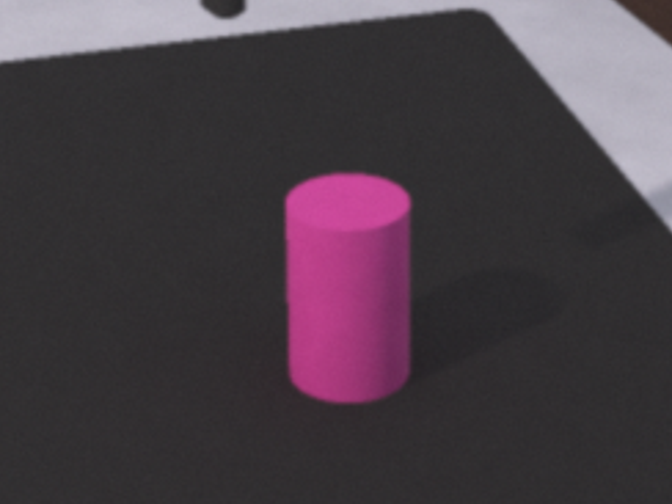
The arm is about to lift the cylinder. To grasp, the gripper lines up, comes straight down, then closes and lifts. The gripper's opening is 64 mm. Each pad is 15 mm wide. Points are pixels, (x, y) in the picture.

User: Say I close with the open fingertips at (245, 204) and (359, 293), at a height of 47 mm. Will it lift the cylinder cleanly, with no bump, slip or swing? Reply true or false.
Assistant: false
